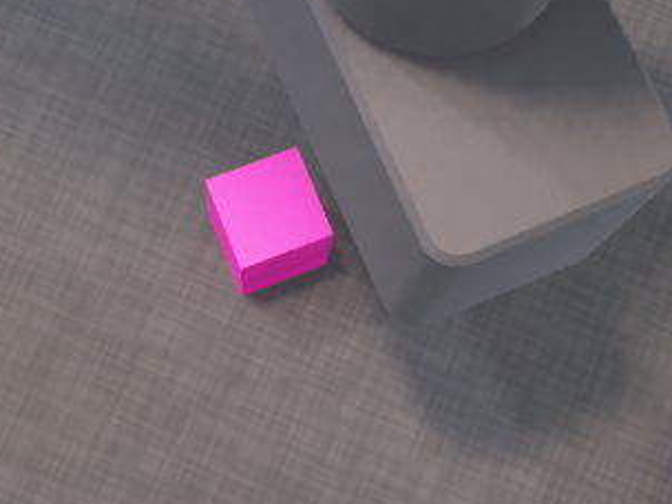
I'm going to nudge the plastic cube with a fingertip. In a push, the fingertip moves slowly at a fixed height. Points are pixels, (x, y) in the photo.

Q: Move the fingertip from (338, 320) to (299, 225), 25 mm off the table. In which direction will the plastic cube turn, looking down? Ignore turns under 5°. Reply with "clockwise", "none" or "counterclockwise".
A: counterclockwise
